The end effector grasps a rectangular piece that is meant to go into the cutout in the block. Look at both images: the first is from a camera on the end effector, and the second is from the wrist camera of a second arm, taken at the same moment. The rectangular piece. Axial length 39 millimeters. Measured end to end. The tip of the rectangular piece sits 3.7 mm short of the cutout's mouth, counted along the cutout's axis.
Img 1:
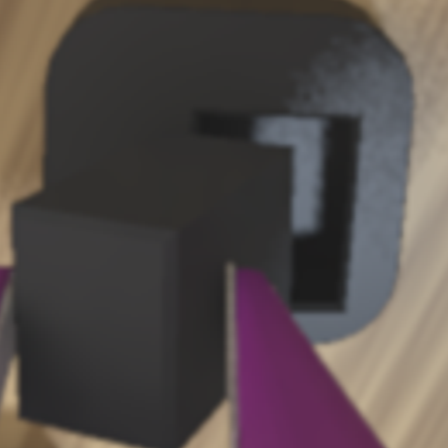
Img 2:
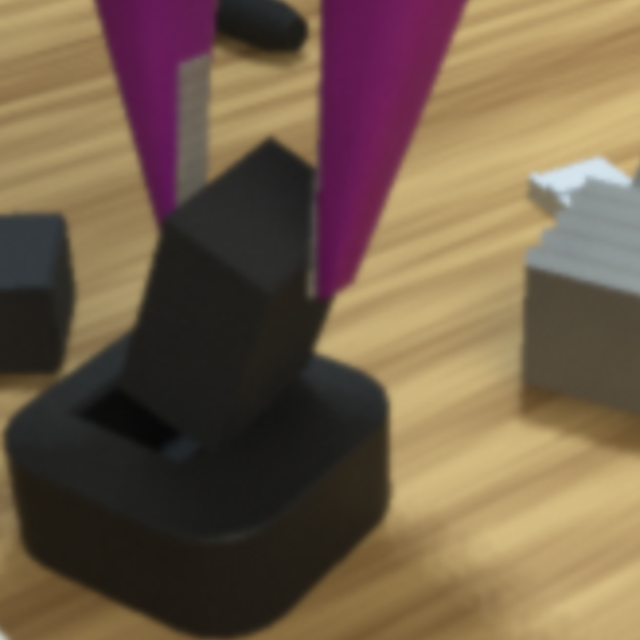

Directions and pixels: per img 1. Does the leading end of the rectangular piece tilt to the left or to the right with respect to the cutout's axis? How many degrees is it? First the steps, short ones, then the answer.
Leading end at (227, 227)
30 mm back along its center line: (126, 307)
If it were straight, that would be at (233, 331)
The difference has a component of 104.4 px to the left
At about 9.66 px/mm, that's 104.4 / 9.66 = 10.8 mm
Its back end leans asin(10.8 / 30) = 21° that way, so its leading end points to the right
Answer: 21 deg right
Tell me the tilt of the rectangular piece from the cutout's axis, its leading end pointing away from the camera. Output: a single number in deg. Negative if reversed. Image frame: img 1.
6
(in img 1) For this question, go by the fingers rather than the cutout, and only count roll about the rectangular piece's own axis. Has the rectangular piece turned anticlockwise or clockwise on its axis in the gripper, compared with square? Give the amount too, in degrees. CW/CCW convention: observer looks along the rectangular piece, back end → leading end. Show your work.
Across its leading end, its midline runs from (225, 306) to (229, 144)
Square in the fingers, that would run from (227, 307) to (227, 144)
So it's rolled about 1° clockwise
Answer: 1 deg clockwise
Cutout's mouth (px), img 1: (270, 215)
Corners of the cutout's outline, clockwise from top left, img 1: (198, 115), (355, 122), (339, 307), (189, 302)
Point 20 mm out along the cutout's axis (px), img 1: (280, 275)
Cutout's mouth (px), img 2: (184, 389)
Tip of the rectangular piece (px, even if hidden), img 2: (214, 380)
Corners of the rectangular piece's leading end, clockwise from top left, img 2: (126, 390), (216, 312), (297, 371), (211, 452)
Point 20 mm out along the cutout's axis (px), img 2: (173, 280)
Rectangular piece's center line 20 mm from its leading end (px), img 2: (242, 296)
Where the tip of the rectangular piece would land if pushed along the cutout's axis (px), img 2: (215, 399)
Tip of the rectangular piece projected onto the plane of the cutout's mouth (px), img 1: (227, 217)
